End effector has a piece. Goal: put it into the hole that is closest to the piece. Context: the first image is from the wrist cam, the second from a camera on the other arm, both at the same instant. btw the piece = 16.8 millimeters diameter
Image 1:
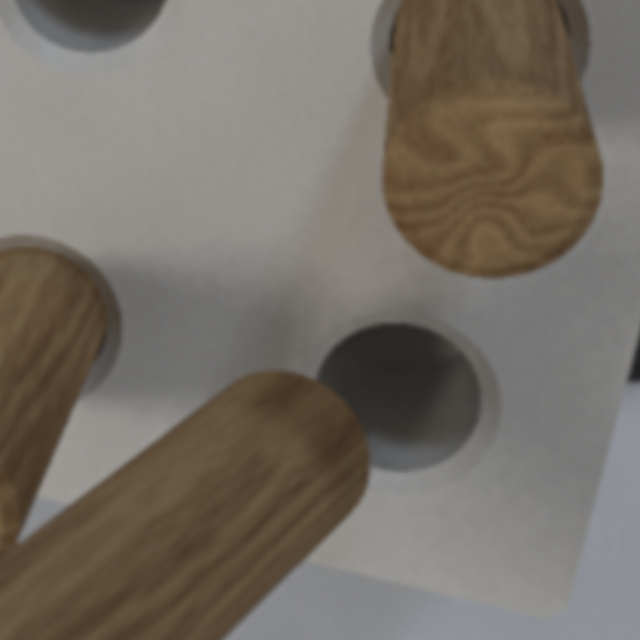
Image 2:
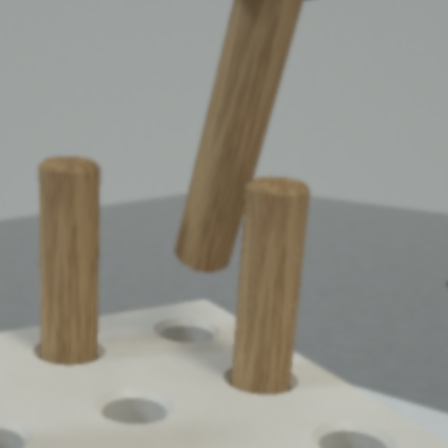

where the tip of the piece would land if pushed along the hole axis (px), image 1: (304, 359)
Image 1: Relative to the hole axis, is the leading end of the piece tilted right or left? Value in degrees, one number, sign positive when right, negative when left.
+16.6
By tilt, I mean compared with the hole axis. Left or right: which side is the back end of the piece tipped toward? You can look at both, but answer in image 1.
Left
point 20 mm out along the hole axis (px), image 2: (189, 269)
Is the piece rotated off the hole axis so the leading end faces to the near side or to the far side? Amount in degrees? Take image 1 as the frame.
far side, 0.7 degrees
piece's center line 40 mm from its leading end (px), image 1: (124, 590)
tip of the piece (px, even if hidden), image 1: (289, 448)
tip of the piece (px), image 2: (201, 259)
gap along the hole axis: 2.66 cm
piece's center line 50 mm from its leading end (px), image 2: (242, 99)
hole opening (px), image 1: (396, 403)
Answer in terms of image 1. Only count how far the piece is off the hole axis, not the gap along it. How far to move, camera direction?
3.9 mm away from the camera.
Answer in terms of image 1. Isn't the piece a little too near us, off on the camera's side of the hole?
Yes
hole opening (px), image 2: (186, 330)
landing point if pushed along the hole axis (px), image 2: (196, 342)
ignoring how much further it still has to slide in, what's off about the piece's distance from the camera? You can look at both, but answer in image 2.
it's too close
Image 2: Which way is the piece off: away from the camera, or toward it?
toward
